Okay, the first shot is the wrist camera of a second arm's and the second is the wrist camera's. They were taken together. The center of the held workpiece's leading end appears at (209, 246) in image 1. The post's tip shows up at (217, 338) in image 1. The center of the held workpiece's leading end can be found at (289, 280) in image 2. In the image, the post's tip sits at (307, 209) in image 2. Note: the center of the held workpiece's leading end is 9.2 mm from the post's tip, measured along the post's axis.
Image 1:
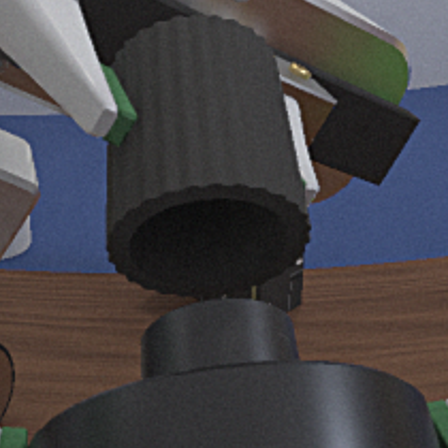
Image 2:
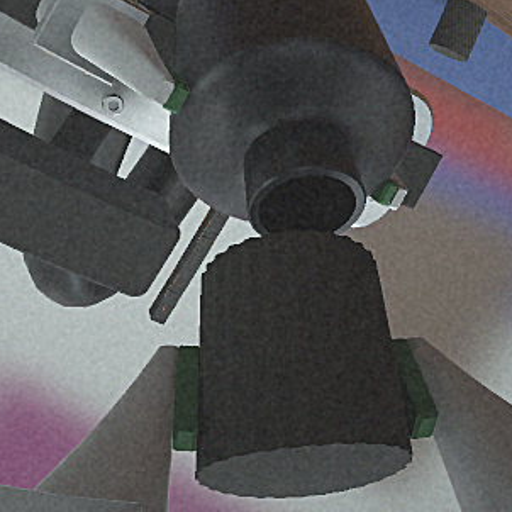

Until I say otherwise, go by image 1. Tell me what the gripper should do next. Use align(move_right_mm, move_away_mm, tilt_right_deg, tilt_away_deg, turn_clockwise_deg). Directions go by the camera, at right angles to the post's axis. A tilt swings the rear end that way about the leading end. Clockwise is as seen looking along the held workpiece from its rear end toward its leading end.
align(-0.3, 5.3, -1, 4, 0)
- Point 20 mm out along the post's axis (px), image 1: (201, 206)
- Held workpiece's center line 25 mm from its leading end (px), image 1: (194, 92)
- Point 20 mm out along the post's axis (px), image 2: (329, 327)
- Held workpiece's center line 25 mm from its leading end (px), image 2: (303, 455)
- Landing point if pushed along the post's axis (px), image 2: (282, 230)
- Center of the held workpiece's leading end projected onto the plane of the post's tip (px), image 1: (217, 312)
